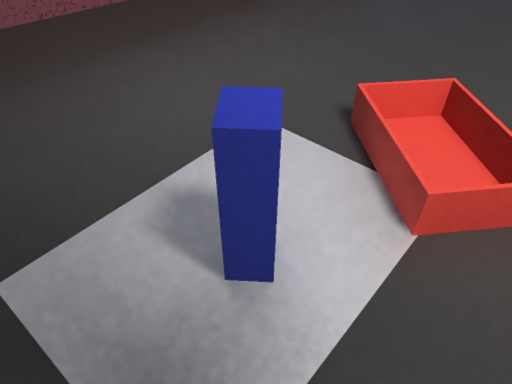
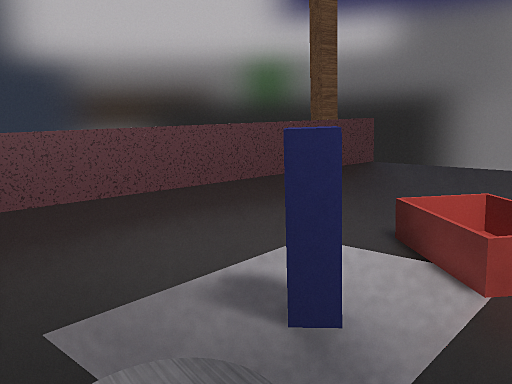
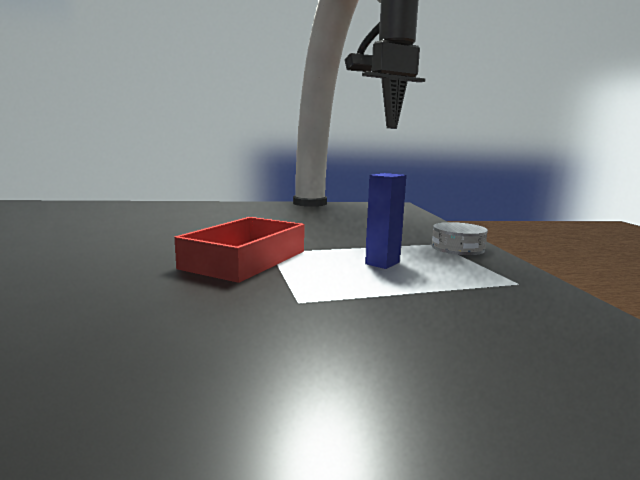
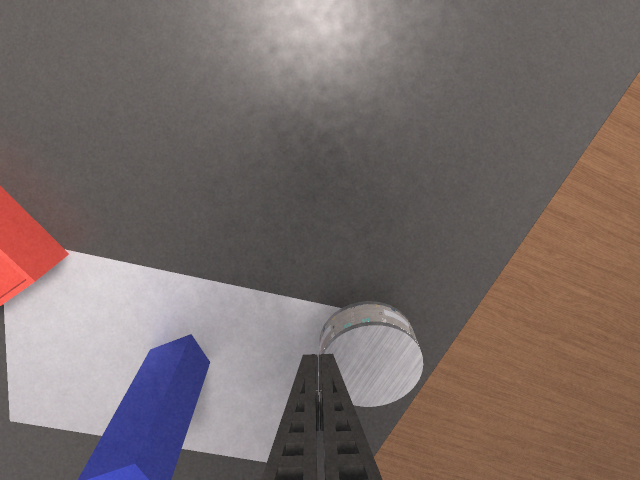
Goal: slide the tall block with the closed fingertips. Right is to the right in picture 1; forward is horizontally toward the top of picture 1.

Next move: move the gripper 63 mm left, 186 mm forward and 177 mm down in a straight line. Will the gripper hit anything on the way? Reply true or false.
true
